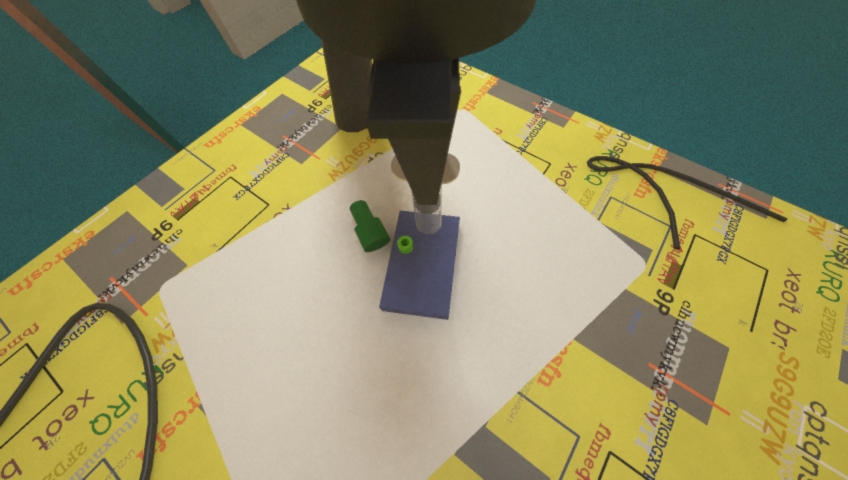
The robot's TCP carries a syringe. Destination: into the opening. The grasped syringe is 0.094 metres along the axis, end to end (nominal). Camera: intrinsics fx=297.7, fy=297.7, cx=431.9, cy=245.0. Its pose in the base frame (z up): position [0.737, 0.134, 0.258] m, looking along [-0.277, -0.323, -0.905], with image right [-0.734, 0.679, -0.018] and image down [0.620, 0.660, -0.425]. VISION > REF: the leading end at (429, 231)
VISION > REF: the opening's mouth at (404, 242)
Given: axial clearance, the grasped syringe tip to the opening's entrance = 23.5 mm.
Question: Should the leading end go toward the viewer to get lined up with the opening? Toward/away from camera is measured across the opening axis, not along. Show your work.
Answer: Leading end at (429, 231), opening at (404, 242)
Gap along the axis ≈ 23.5 mm
Pushed straight in, it lands at (429, 244)
Its miss has a component of 5.6 px toward the viewer
Scale that way ≈ 1.03 px/mm
Offset = 5.6 / 1.03 = 5.4 mm
So: No
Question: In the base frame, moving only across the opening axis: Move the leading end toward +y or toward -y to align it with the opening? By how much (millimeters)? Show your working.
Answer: Move to the right ≈ -21.4 mm, along [-0.83, 0.56, 0.00]
Move away from the viewer ≈ 5.5 mm, along [-0.56, -0.83, 0.00]
y: -21.4 × 0.56 + 5.5 × -0.83 = -16.5 mm
So: -y, 16.5 mm
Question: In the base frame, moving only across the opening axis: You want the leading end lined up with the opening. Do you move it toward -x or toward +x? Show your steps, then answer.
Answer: Move to the right ≈ -21.4 mm, along [-0.83, 0.56, 0.00]
Move away from the viewer ≈ 5.5 mm, along [-0.56, -0.83, 0.00]
x: -21.4 × -0.83 + 5.5 × -0.56 = 14.7 mm
So: +x
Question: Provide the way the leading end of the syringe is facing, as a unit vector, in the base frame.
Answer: [0.00, 0.00, -1.00]
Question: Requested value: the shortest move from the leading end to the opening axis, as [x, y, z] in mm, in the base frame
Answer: [14.7, -16.5, 0.0]
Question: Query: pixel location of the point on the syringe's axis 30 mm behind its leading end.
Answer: (428, 212)
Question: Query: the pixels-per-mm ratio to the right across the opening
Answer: 1.1
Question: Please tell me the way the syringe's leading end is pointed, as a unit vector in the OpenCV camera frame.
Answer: [0.02, 0.43, 0.90]
